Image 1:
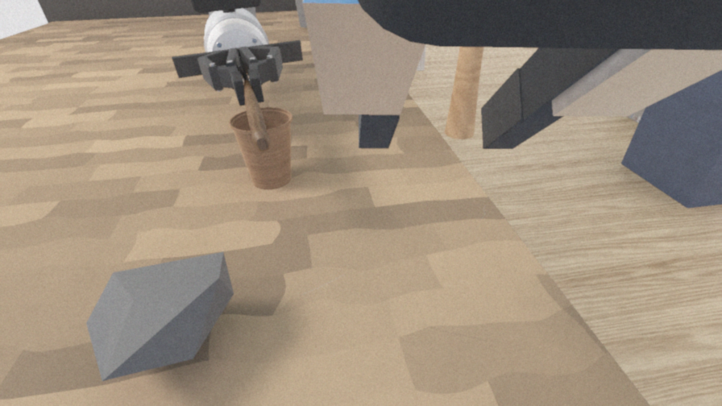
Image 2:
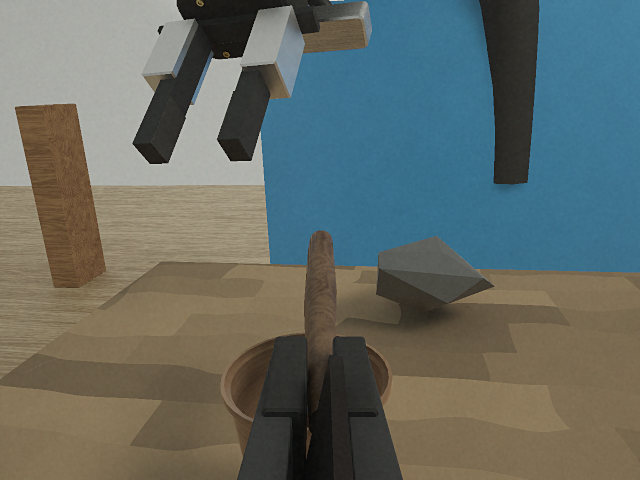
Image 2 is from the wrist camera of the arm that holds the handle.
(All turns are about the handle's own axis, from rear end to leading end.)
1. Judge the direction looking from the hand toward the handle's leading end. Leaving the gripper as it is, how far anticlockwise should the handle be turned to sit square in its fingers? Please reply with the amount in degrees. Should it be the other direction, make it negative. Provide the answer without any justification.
+11
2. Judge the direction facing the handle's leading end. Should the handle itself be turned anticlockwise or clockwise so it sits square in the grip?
Clockwise
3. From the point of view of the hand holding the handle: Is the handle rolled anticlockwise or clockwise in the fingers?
Clockwise
